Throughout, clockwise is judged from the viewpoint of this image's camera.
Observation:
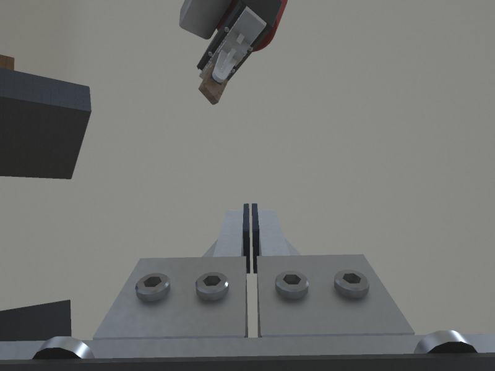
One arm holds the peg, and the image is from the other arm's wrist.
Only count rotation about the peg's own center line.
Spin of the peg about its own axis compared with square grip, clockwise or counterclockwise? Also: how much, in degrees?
clockwise, 18.2°
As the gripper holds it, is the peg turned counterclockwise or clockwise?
clockwise
